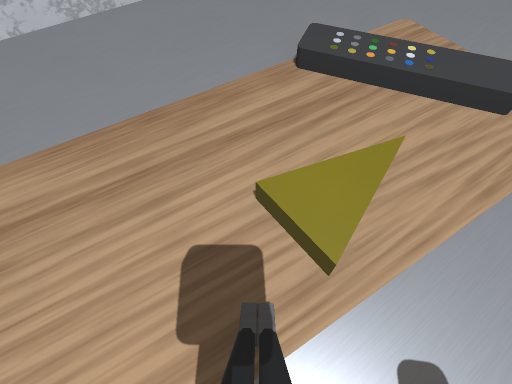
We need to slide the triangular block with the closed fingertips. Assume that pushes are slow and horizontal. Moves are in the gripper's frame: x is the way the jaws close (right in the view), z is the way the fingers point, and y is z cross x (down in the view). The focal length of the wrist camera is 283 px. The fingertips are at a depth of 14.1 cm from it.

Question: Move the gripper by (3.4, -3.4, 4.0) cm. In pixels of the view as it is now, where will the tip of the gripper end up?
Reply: (315, 218)

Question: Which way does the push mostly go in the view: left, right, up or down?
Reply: up

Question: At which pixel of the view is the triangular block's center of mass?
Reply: (332, 196)

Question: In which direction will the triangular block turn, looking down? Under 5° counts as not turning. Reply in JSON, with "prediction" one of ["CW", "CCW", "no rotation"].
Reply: {"prediction": "no rotation"}
